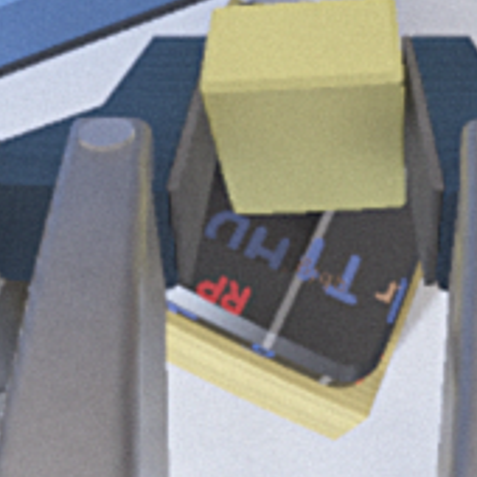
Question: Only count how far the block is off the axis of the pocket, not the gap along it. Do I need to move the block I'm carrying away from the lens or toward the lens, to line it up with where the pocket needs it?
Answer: I need to move it away from the lens.

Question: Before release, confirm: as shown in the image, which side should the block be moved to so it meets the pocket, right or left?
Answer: Left

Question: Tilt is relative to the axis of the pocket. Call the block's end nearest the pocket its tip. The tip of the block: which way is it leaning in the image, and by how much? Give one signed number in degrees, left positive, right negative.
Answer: -20°

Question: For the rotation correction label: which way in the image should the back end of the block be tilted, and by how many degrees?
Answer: Right, 20°

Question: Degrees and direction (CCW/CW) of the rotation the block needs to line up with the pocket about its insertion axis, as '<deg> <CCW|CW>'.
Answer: 21 CW

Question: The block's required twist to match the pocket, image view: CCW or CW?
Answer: CW

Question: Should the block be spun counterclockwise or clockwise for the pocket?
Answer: Clockwise
